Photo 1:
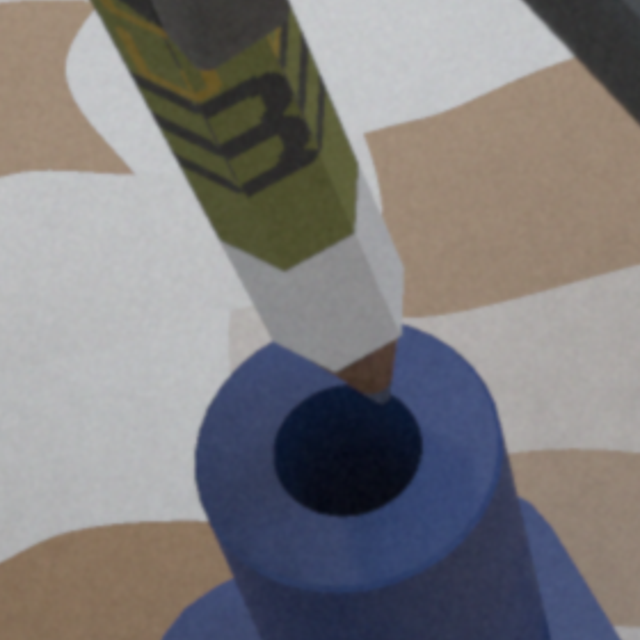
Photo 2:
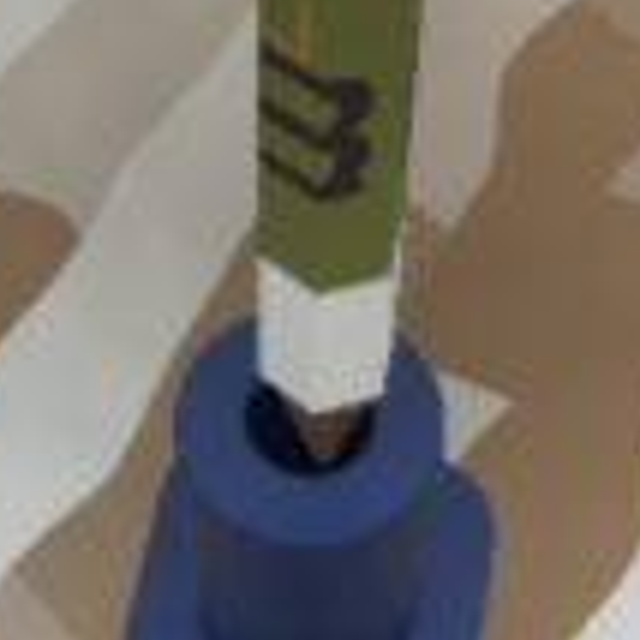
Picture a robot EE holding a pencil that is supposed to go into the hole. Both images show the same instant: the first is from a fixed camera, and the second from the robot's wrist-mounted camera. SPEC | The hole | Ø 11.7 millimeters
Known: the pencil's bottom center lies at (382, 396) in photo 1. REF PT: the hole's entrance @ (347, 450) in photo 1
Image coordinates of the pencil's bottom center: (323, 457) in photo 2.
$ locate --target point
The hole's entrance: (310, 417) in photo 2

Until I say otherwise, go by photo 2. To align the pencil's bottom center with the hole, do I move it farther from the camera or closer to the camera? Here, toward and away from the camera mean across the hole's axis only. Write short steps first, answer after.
Photo 2: bottom at (323, 457), hole at (310, 417)
Photo 1: bottom at (382, 396), hole at (347, 450)
Let g be the gap along the axis, d the offset away from photo 2's camera, and s the offset to the right in photo 2
s ≈ 1.2 mm
In photo 2 it looks -3.4 mm out along the axis: 0.47 g + 0.88 d - 0.01 s = -3.4
In photo 1 it looks 3.1 mm out along the axis: 0.49 g - 0.3 d + 0.82 s = 3.1
Solving: g = 1.5 mm, d = -4.6 mm
=> farther

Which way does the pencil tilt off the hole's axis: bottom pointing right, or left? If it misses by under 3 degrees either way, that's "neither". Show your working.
Bottom at (323, 457)
30 mm back along its center line: (331, 239)
If it were straight, that would be at (330, 266)
The difference has a component of 0.7 px right
At about 14.16 px/mm, that's 0.7 / 14.16 = 0.0 mm
Its tail end leans asin(0.0 / 30) = 0° that way
=> neither

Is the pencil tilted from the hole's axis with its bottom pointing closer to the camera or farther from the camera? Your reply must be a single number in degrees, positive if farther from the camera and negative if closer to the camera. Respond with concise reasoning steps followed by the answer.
If it were straight, the pencil would be seen about 26° from end-on
It's seen about 31° from end-on
Its tail end leans 31 - 26 = 5° farther from the camera, so its bottom points closer to the camera
=> -5
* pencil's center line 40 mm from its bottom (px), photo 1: (253, 127)
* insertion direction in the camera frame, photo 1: [0.01, 0.39, 0.92]
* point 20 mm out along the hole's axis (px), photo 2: (312, 297)
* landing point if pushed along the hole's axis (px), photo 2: (323, 464)
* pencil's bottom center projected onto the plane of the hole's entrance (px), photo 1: (385, 405)
